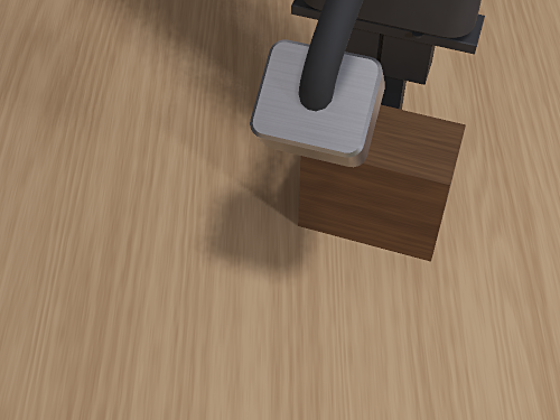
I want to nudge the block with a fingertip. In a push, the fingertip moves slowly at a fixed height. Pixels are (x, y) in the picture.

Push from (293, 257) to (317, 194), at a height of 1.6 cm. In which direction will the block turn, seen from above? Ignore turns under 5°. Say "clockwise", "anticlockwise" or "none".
clockwise
